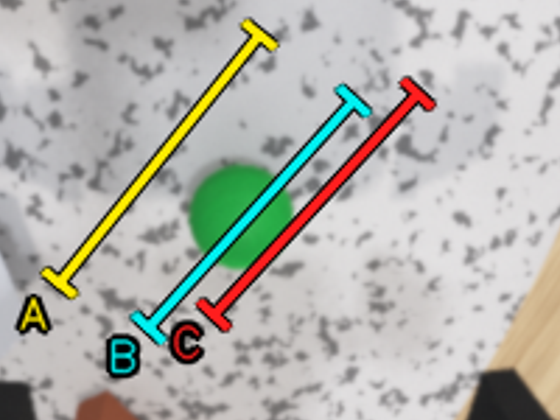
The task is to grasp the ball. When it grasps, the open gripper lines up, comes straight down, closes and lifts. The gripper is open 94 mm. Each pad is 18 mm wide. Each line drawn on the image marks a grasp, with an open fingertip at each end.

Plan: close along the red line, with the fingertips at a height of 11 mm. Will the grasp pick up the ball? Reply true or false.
false
